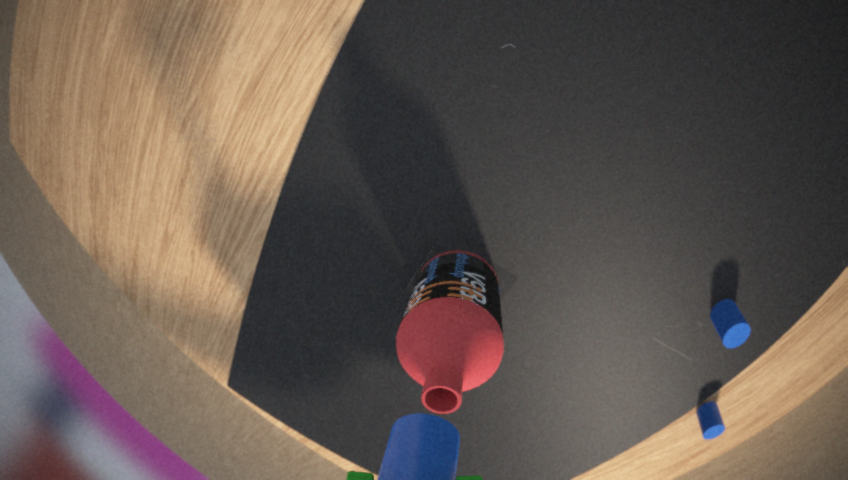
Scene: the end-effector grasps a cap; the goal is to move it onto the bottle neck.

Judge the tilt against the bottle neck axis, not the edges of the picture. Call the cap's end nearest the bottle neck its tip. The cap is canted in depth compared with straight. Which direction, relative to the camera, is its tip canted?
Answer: Toward the camera
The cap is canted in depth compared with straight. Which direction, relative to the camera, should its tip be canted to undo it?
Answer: Away from the camera
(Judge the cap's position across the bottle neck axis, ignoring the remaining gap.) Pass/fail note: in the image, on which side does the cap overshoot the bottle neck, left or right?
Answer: Left
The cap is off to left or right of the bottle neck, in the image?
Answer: Left
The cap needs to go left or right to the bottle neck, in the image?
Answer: Right
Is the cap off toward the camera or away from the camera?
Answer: toward the camera
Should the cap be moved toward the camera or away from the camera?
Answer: away from the camera
